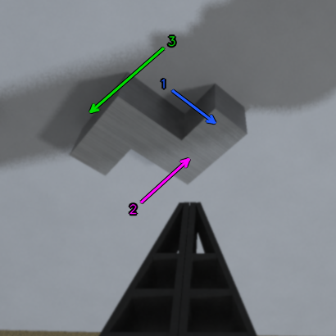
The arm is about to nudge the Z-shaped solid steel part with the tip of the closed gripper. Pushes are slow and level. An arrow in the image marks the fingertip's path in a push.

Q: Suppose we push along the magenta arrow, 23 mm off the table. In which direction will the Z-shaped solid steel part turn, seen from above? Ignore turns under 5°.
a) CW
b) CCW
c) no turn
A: b
